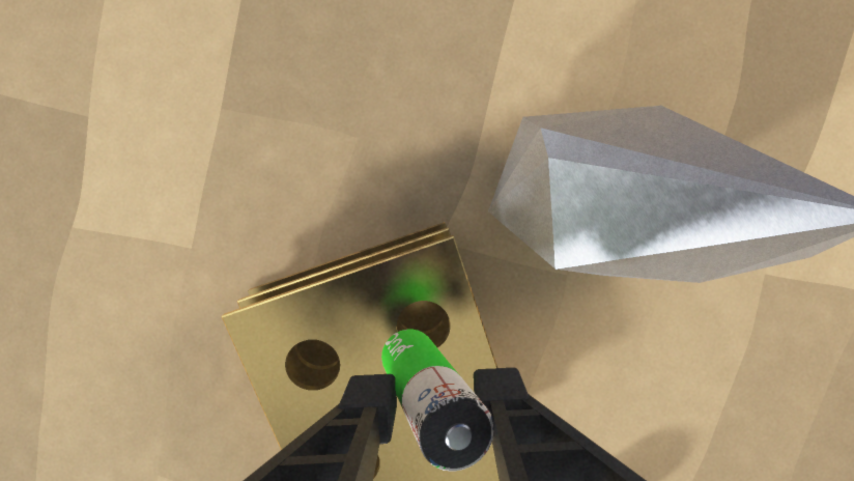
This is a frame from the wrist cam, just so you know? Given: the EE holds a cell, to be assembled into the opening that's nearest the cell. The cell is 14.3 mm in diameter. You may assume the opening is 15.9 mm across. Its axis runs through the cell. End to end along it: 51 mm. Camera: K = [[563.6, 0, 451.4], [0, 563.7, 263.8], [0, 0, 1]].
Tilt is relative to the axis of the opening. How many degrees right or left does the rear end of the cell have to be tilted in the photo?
10° left.
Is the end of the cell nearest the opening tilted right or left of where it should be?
left
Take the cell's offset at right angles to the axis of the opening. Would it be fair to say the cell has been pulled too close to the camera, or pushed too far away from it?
pushed
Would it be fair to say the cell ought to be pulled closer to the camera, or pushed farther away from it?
pulled
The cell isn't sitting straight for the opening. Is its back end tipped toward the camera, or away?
Toward
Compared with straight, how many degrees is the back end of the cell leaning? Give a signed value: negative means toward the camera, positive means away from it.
-3°
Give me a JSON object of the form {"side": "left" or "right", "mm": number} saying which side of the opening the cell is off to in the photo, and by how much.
{"side": "left", "mm": 5.1}
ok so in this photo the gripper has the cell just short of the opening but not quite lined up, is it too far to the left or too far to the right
too far to the left
